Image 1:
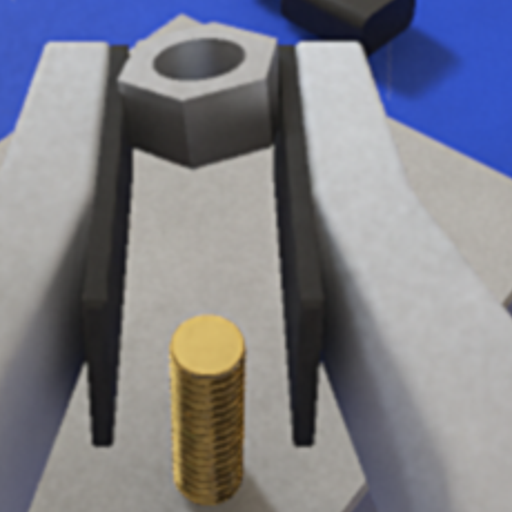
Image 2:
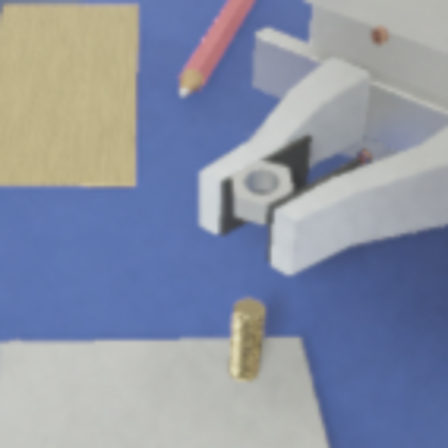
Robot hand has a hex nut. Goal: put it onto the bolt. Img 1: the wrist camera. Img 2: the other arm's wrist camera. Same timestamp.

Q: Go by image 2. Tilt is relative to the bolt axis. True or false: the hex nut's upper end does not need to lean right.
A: false

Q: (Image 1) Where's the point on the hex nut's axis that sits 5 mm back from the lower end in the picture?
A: [201, 77]

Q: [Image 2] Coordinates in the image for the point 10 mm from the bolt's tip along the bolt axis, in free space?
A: [252, 274]

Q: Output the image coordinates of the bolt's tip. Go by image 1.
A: [207, 343]

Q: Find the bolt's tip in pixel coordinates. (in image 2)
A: [249, 307]

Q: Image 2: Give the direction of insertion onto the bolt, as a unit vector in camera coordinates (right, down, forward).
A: [0.03, 0.80, 0.60]

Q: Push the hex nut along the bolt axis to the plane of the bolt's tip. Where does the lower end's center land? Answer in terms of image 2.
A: [252, 305]

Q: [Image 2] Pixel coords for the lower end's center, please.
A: [261, 203]

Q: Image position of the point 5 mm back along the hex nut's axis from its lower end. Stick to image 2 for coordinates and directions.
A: [261, 187]

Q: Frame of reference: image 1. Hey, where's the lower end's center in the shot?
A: [207, 127]

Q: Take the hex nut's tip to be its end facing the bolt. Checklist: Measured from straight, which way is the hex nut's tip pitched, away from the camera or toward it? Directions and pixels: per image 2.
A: The tip is pitched 13° away from the camera.

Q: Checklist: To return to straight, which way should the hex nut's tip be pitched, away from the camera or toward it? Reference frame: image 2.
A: The tip should be pitched 13° toward the camera.

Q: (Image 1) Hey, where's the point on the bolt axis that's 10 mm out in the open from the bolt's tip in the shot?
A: [207, 274]

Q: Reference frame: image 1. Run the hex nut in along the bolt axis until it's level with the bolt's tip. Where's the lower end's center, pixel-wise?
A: [208, 353]

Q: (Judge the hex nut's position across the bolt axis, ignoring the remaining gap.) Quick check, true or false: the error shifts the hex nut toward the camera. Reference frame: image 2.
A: False

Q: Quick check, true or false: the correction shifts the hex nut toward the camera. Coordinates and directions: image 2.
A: True
